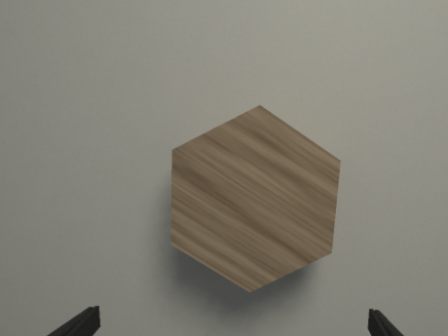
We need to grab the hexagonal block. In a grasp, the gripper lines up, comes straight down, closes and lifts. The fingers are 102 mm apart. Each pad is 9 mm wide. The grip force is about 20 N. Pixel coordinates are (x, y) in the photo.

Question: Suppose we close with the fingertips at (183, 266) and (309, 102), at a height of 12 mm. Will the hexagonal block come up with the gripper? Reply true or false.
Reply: true
